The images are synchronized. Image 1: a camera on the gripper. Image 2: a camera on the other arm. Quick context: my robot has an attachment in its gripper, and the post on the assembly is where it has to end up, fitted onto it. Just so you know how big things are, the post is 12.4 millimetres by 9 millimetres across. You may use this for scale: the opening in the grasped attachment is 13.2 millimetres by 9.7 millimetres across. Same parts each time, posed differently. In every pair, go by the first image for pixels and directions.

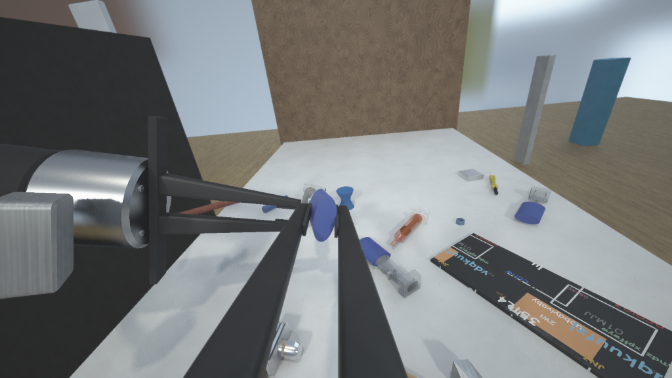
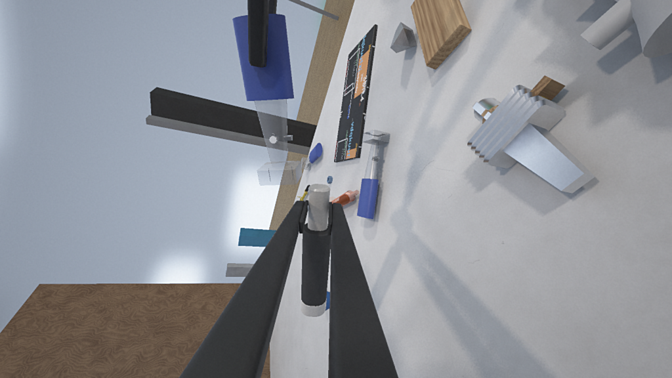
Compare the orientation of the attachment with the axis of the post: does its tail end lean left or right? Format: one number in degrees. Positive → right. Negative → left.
5
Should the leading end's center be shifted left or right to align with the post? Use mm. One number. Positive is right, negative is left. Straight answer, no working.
-2
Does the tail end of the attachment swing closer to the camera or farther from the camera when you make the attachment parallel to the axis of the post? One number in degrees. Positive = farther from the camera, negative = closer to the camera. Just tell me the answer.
7
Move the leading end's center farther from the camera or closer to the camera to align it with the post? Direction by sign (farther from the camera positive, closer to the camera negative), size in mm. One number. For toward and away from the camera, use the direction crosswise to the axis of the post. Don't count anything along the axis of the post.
22
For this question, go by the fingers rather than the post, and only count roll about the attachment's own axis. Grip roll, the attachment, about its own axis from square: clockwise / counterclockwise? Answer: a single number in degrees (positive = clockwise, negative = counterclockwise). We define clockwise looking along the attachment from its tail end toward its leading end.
8
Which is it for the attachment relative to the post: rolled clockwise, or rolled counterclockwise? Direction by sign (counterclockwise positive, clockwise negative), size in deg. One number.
-3
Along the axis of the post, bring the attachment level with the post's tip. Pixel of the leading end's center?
(312, 196)
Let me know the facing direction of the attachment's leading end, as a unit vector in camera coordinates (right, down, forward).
[-0.17, -0.11, 0.98]

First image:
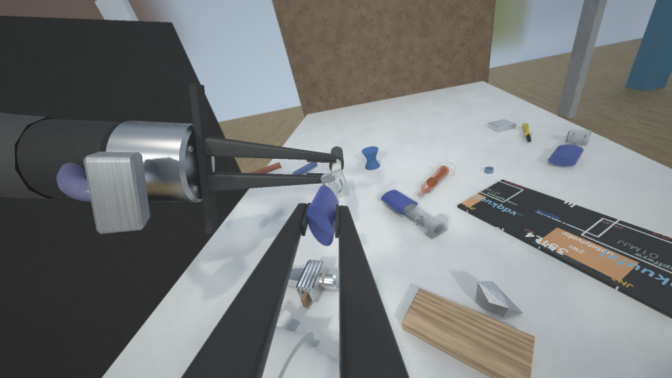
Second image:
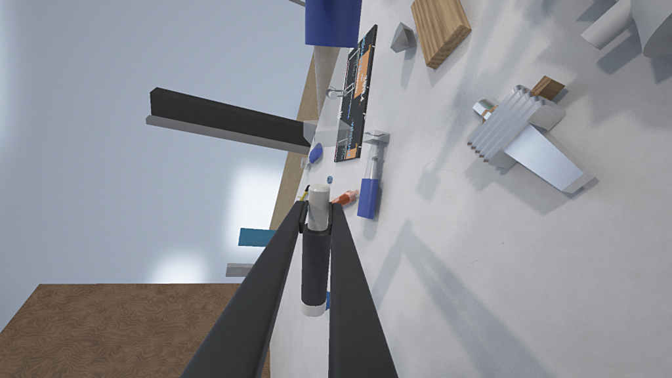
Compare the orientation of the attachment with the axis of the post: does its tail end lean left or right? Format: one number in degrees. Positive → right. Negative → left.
-6
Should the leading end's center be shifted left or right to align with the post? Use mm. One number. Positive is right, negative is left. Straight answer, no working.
0
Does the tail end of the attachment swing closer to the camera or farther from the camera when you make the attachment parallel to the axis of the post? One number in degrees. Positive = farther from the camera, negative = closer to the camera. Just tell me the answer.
1
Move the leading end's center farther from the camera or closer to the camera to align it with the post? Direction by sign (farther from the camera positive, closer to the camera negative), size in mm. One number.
-2
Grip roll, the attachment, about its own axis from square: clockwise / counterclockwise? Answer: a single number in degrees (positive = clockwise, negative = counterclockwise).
-25
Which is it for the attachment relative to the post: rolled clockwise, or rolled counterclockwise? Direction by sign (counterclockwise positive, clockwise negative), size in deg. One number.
25
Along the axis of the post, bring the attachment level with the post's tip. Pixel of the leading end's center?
(336, 174)
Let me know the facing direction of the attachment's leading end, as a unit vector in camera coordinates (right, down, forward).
[0.11, -0.31, 0.94]

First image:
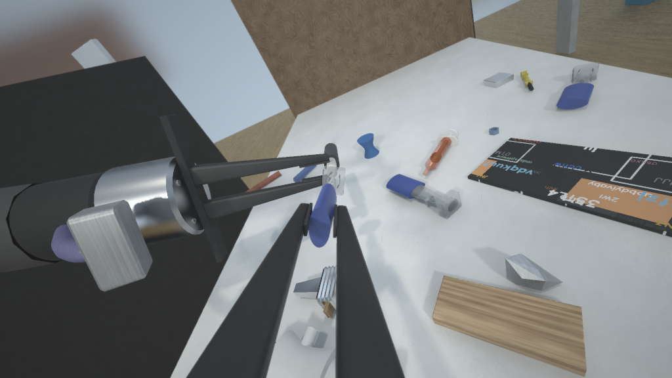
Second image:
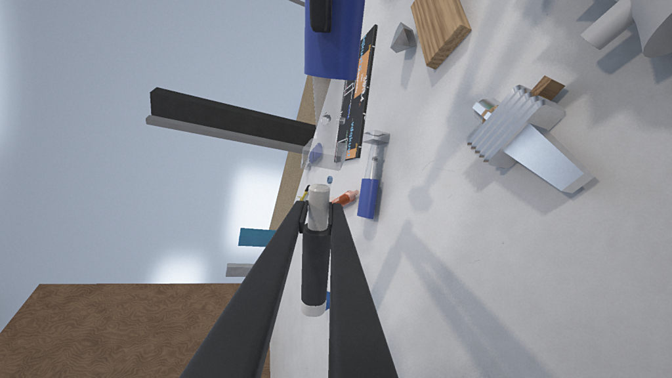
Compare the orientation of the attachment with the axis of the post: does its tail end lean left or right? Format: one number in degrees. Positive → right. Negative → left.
-7
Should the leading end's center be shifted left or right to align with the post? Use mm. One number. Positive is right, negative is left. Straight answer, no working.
-2
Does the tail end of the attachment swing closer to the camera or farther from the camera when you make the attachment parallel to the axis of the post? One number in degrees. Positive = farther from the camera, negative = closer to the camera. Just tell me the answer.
-1
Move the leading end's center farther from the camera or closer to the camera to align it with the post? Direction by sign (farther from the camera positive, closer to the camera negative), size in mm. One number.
-2
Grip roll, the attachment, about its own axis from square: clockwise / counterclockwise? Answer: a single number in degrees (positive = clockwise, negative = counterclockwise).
0
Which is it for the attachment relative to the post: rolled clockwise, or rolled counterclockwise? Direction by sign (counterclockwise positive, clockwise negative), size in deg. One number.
-13
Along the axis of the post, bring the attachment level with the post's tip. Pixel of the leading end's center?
(333, 173)
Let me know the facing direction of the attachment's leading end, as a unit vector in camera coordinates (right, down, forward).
[0.09, -0.37, 0.93]

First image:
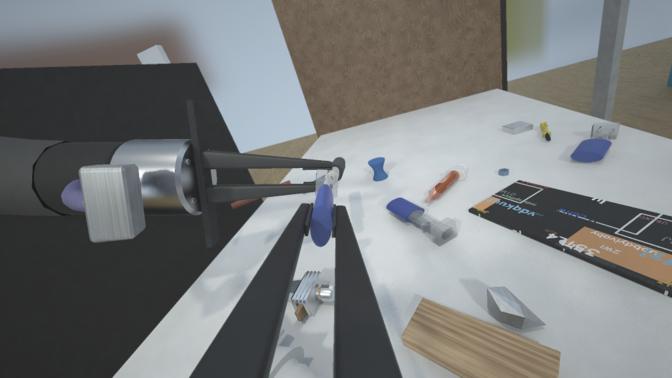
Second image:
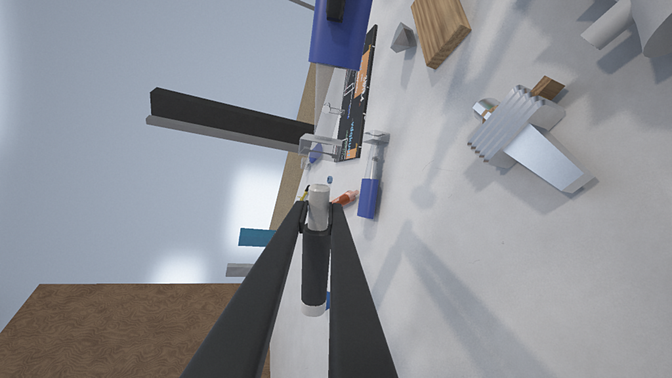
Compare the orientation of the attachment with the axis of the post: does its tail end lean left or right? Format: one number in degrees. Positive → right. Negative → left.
4
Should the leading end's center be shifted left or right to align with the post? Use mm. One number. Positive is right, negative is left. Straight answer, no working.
2
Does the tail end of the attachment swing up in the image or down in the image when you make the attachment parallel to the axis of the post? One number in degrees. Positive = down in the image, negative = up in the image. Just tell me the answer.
-5
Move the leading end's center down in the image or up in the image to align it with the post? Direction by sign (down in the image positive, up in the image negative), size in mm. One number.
1
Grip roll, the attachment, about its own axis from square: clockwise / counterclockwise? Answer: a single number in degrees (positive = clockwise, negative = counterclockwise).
0
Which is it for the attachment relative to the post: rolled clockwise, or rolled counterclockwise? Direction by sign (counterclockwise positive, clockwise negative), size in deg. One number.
-4
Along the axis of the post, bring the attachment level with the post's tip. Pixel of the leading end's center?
(329, 177)
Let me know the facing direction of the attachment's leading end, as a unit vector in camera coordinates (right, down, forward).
[0.01, -0.33, 0.95]
